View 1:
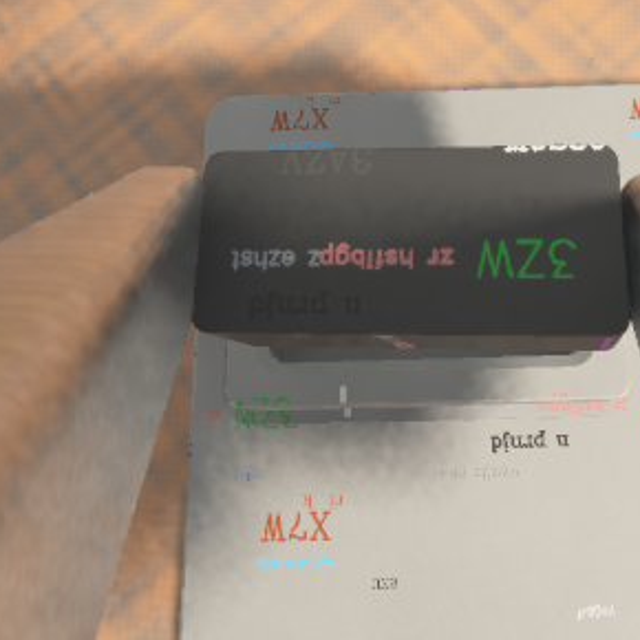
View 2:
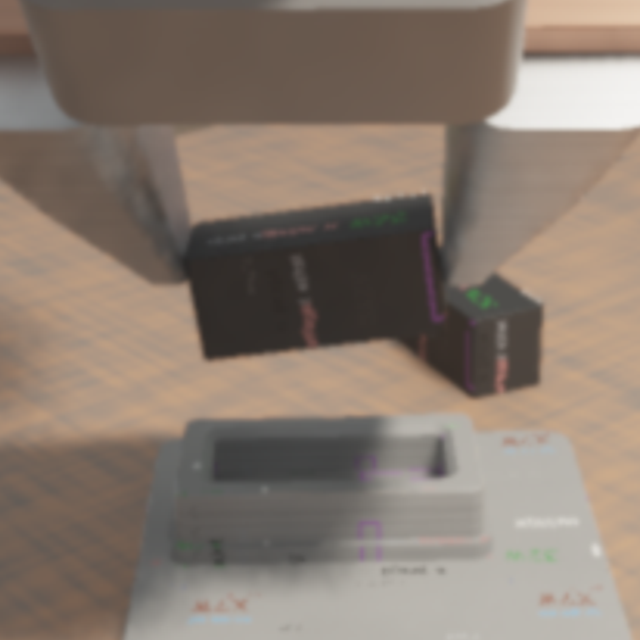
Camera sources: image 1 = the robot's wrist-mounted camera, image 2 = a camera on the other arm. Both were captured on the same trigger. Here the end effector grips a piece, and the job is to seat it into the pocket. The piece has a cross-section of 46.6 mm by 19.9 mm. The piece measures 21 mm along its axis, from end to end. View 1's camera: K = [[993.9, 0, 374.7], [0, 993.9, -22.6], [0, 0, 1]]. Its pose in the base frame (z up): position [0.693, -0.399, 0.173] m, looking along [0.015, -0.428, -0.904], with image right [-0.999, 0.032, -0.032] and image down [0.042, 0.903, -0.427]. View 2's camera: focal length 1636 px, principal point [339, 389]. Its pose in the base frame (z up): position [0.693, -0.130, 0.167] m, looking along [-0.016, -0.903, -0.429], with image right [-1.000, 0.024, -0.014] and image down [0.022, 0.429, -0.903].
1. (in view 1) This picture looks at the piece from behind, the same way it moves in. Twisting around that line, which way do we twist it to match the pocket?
Counterclockwise.

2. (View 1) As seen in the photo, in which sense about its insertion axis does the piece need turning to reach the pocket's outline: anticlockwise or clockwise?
anticlockwise

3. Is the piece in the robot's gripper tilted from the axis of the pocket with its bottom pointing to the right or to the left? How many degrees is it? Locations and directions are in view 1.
right, 7°

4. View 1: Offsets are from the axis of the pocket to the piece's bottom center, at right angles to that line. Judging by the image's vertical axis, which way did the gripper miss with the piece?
Down

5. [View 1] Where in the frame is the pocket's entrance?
[423, 286]

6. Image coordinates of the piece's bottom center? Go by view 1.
[426, 265]

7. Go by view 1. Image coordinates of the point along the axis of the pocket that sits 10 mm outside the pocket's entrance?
[423, 276]

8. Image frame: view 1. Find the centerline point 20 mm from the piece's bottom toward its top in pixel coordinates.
[405, 238]

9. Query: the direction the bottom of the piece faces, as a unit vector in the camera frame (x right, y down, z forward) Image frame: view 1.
[0.16, 0.41, 0.90]

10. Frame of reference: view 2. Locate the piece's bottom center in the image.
[326, 326]

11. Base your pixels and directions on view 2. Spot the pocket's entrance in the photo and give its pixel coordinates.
[328, 452]

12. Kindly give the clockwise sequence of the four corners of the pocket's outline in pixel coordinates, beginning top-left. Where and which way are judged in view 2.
[213, 431], [442, 426], [450, 474], [207, 478]

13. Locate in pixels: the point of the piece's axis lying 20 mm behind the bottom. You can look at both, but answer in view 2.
[310, 229]

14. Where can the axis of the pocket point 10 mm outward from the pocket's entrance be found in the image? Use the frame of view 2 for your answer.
[327, 407]

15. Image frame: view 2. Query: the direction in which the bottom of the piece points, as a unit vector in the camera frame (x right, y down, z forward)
[0.14, 0.89, 0.44]

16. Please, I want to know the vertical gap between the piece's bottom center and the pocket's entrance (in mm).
27.9 mm

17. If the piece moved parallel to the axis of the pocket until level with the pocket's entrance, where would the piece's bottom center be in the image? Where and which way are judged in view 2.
[328, 455]

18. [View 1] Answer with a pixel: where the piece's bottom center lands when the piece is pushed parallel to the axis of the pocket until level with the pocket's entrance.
[423, 296]
